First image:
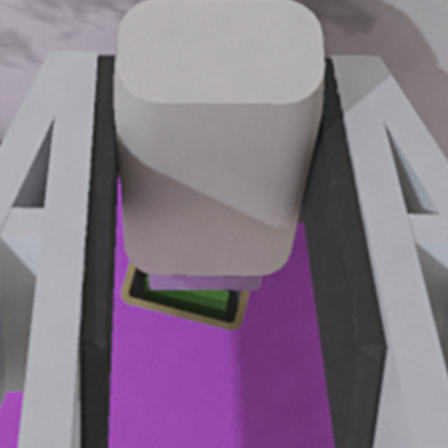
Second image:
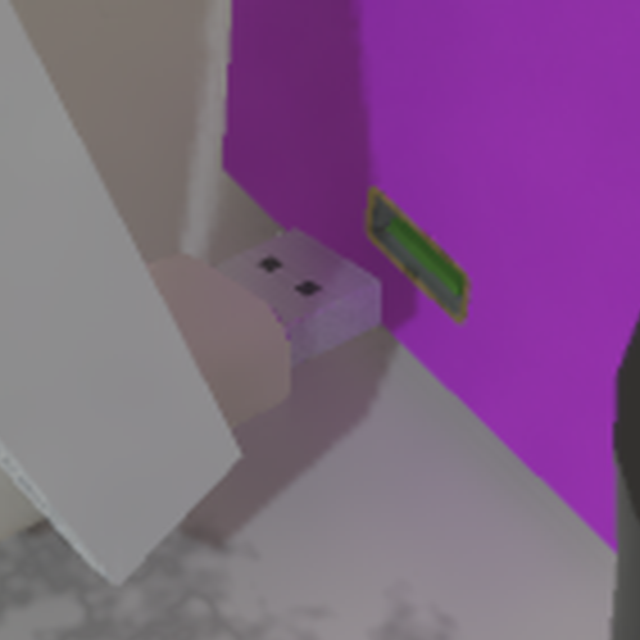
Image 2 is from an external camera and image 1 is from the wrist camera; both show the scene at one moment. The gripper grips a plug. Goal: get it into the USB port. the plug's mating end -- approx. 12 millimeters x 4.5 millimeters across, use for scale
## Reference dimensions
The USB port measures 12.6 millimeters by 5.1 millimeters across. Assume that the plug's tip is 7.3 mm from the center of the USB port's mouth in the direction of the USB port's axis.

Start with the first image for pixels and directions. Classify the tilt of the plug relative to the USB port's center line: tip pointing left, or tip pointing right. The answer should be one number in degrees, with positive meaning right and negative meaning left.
+1

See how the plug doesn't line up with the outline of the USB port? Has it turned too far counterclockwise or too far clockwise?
counterclockwise

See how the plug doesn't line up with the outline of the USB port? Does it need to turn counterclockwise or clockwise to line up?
clockwise

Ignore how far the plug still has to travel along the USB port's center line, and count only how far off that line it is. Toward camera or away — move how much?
1 mm away from the camera.

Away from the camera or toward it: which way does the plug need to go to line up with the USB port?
away

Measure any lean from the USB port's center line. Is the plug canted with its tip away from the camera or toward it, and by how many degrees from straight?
Tip away from the camera, 5°

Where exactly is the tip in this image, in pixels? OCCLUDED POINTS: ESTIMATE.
[204, 270]

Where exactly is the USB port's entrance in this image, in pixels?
[185, 290]

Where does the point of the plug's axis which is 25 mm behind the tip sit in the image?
[211, 181]

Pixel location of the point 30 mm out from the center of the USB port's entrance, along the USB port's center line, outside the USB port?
[196, 163]

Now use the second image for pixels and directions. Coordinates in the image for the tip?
[339, 274]

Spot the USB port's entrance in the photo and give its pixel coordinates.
[417, 255]

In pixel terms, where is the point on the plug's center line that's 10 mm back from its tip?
[251, 316]

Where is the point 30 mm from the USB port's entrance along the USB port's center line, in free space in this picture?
[147, 406]

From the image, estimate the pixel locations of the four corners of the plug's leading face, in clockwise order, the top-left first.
[296, 225], [383, 279], [383, 324], [297, 269]

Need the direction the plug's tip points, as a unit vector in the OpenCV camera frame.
[0.80, -0.46, 0.40]

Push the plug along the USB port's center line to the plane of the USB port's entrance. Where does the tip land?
[403, 239]

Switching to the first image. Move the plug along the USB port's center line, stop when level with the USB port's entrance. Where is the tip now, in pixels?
[201, 297]
